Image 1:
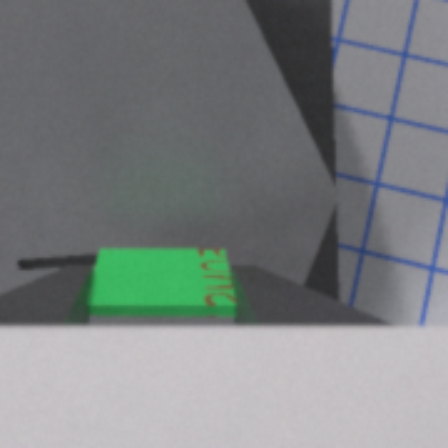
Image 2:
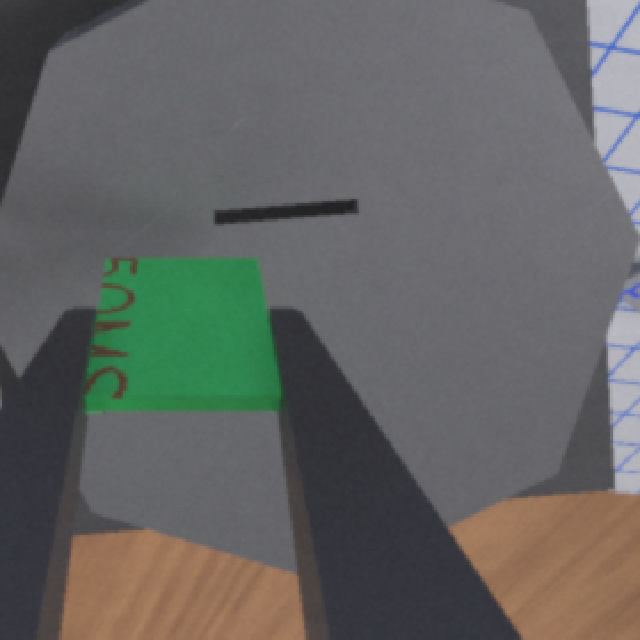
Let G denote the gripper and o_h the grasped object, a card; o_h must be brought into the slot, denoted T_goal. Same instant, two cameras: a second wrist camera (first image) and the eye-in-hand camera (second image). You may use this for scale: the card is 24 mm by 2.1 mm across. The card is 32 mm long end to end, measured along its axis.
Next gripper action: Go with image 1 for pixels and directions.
Swing the card's back end 7° away from the viewer, pivoting on its leading end. Turn it 5° anticlockwise, as seen from its back end. Shift the card 16.7 mm to the left and 7.3 mm away from the viewer. Then slide it straight in.
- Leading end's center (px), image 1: (162, 254)
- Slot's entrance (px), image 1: (77, 260)
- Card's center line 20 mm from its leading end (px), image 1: (161, 286)
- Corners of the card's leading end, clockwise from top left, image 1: (100, 248), (224, 248), (224, 259), (100, 259)
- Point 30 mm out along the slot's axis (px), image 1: (61, 330)
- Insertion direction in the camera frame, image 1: [0.00, -0.32, 0.95]
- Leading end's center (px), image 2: (182, 263)
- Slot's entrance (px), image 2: (285, 212)
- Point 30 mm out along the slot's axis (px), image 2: (313, 293)
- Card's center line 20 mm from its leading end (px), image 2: (182, 343)
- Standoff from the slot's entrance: 8.5 mm
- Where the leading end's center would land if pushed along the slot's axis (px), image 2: (182, 242)
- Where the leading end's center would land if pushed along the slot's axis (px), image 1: (162, 237)
